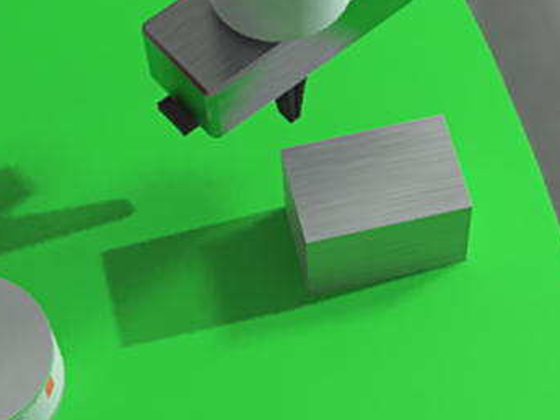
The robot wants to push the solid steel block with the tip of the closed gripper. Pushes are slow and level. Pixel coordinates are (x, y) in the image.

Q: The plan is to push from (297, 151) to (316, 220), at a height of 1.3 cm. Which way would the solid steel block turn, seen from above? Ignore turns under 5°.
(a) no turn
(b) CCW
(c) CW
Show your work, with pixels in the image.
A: In the image, it goes mostly down.
The center of mass is at (375, 206). Projected to the push's height, it's at (374, 219).
The push's line passes left of the center of mass.
Pushing down, left of the center of mass, turns it counterclockwise.
Answer: b
